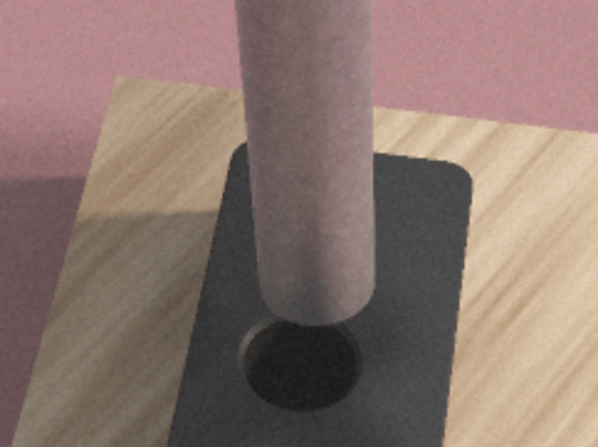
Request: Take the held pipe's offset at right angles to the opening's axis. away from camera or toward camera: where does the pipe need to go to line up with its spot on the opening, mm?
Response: toward camera, 6 mm
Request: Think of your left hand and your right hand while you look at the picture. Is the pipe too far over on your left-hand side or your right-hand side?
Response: It's too far over on the right-hand side.
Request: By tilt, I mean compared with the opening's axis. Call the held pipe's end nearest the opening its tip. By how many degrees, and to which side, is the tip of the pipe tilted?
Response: 4° to the right
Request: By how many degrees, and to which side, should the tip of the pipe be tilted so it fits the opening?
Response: 4° to the left
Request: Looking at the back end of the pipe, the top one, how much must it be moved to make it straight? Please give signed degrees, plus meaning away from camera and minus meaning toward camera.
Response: -5°
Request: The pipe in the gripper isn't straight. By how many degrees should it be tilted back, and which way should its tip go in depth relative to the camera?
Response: 5°, tip away from the camera
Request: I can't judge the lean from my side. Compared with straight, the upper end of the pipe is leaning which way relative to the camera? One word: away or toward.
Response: away
